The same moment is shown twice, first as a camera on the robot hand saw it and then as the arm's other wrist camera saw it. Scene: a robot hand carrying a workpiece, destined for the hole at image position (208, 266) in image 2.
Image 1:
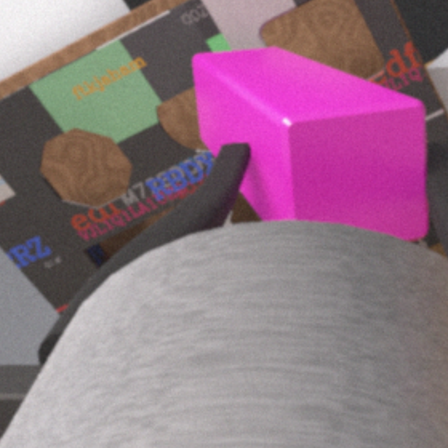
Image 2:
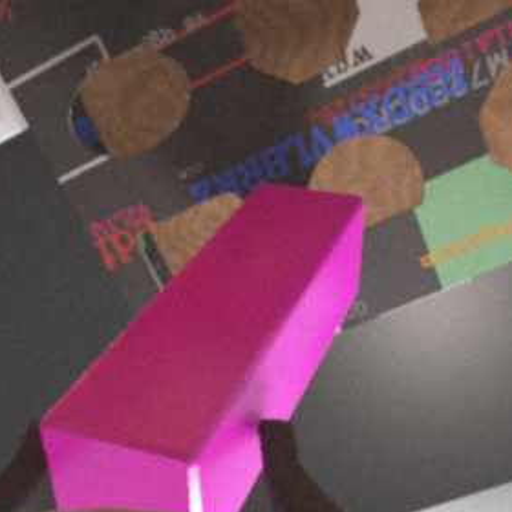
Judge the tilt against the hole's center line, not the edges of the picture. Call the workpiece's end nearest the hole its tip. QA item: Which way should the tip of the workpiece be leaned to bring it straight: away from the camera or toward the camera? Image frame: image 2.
The tip should be leaned 11° away from the camera.

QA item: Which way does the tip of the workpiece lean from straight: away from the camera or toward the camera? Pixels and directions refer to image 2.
The tip leans 11° toward the camera.

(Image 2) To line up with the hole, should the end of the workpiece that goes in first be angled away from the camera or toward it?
away

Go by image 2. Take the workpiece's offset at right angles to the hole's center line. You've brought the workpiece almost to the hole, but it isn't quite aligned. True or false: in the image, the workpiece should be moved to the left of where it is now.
True

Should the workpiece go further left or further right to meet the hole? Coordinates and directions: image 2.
left

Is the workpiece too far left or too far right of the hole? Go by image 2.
right

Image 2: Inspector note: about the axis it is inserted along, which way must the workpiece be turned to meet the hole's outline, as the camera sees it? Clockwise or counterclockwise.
counterclockwise

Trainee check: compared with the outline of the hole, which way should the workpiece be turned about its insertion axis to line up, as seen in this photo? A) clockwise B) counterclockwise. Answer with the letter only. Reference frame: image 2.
B

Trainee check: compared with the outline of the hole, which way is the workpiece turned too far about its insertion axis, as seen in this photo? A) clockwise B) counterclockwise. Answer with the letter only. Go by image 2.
A

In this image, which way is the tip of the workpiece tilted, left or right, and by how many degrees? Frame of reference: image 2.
Right, 18 degrees

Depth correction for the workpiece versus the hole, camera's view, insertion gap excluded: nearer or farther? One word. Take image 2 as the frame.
farther

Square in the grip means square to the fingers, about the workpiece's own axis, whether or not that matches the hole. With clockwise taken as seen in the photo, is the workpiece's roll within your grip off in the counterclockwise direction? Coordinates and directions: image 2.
Yes

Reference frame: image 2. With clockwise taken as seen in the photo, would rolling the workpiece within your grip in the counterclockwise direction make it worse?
Yes
